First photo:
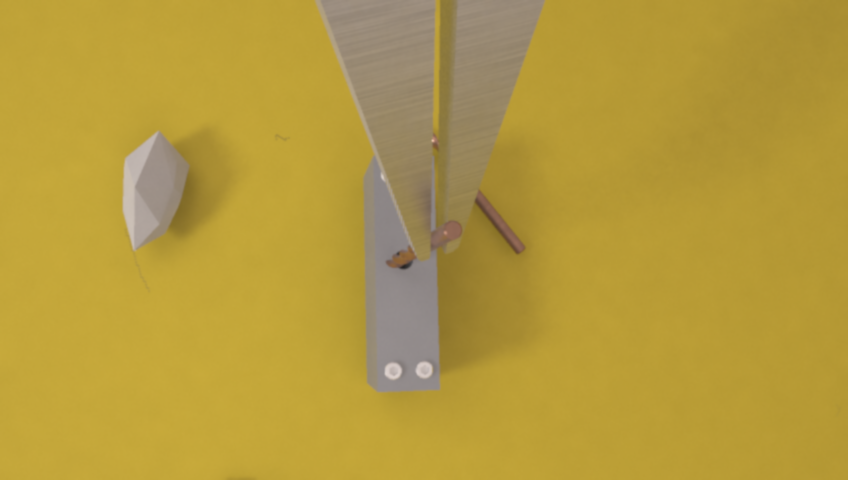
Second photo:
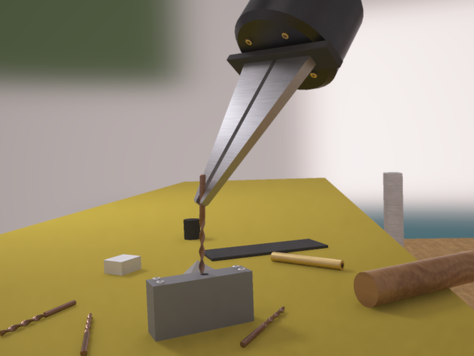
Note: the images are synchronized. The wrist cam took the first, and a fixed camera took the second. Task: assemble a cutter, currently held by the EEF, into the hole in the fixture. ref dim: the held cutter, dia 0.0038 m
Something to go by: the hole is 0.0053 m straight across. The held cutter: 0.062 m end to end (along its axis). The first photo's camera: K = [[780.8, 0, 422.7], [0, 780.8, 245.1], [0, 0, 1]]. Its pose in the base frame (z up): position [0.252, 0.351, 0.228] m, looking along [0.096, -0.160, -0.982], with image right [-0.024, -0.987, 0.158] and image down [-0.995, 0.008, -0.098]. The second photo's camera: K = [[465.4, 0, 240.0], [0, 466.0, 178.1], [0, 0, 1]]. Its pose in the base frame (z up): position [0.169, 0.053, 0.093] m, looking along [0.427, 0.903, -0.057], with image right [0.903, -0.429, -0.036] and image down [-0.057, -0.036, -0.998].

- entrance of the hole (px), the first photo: [403, 259]
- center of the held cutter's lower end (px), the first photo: [392, 263]
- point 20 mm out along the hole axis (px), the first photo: [414, 253]
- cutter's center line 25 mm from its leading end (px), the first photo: [412, 252]
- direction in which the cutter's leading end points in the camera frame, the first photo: [-0.23, 0.13, 0.97]
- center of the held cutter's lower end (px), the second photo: [201, 272]
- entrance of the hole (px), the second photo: [204, 274]
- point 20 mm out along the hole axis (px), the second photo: [203, 242]
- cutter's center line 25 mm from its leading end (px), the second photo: [202, 234]
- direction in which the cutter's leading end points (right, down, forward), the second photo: [-0.02, 0.99, 0.11]
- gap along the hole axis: 0.3 mm
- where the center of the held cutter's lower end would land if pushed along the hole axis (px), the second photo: [201, 273]
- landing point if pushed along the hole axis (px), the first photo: [392, 263]

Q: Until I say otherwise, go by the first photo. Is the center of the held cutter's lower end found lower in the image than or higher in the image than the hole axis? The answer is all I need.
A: lower

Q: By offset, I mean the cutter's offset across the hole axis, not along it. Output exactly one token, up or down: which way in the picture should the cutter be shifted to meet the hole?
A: up

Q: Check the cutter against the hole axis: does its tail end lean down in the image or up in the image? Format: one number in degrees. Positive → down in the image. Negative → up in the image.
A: -2

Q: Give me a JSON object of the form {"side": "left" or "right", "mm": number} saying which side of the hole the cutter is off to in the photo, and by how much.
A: {"side": "left", "mm": 3.2}

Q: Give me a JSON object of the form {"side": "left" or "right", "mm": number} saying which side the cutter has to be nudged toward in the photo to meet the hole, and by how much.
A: {"side": "right", "mm": 3.2}

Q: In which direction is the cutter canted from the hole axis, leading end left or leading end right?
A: left

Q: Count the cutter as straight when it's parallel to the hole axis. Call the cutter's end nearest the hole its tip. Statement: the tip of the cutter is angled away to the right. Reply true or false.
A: false
